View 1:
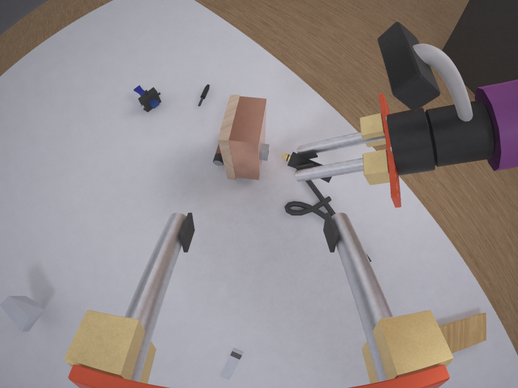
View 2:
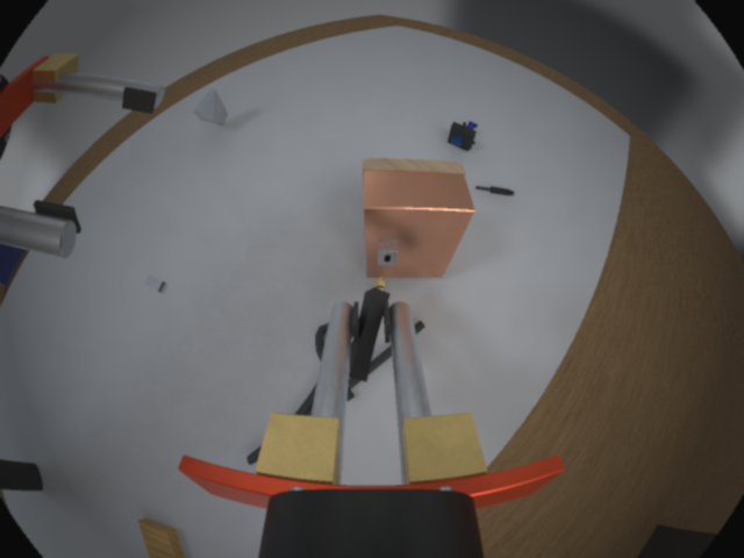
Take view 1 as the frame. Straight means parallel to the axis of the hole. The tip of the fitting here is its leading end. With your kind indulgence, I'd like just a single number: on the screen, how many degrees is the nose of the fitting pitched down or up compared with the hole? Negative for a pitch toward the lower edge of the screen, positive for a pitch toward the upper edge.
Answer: +15°

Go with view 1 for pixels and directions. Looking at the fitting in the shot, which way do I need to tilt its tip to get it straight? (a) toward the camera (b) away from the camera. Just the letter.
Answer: a

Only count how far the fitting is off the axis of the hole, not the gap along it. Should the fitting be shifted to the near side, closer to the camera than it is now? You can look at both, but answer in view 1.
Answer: No
